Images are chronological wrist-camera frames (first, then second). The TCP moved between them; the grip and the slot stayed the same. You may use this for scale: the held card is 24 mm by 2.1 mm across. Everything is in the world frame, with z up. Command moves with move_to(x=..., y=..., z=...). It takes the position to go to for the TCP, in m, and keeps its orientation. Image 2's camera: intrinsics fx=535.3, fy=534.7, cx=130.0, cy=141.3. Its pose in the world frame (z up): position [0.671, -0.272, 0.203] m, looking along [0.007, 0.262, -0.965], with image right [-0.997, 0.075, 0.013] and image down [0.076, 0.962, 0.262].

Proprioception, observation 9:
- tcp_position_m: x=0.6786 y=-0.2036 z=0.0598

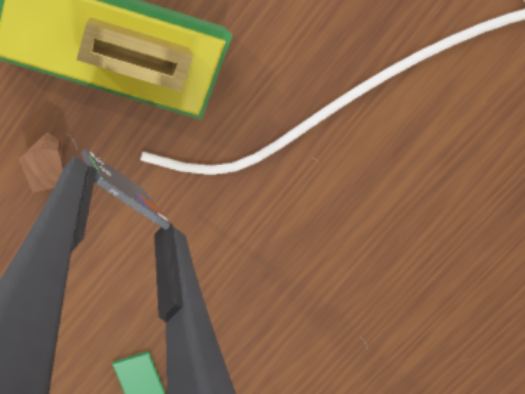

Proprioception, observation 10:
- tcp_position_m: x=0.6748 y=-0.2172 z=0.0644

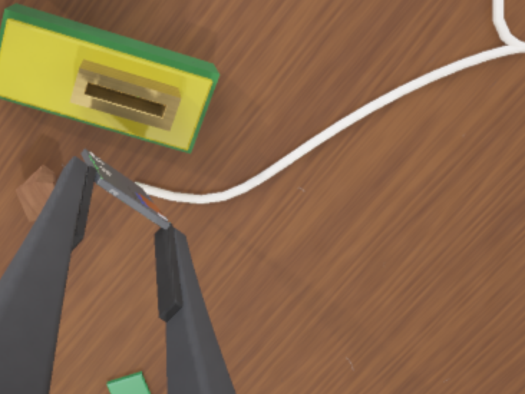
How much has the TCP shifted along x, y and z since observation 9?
x=-0.0038 y=-0.0136 z=0.0046
